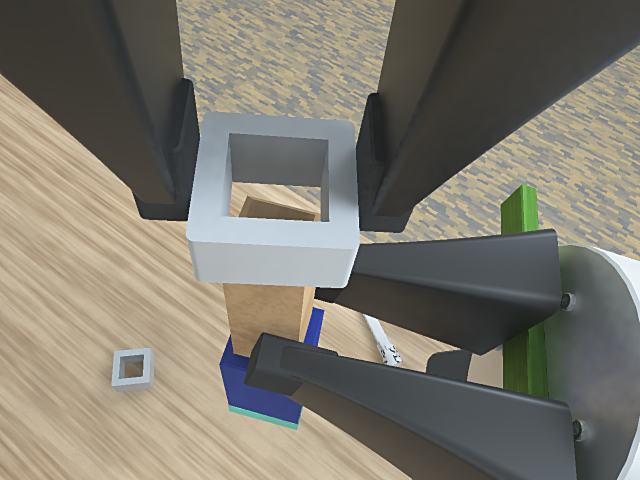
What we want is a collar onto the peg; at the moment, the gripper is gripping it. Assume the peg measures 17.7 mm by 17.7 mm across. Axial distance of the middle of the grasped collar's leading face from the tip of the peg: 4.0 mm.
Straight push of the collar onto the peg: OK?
Not yet. Turn the collar 14 degrees clockwise, as seen from its tail end. Then push it straight on.
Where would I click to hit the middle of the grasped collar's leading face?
(274, 221)
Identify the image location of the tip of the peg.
(274, 232)
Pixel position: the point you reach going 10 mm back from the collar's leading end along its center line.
(276, 191)
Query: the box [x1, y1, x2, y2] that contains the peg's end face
[231, 199, 315, 269]
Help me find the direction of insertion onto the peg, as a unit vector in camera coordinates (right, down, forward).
[-0.08, 0.54, 0.84]
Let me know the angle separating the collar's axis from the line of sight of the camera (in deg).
33
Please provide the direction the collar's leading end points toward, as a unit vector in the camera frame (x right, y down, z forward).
[-0.10, 0.51, 0.85]
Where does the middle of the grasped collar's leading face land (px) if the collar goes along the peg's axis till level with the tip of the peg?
(274, 232)
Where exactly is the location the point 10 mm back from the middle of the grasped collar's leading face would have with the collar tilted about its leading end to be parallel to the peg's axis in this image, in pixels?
(275, 190)
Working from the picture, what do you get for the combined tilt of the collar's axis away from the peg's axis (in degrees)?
2
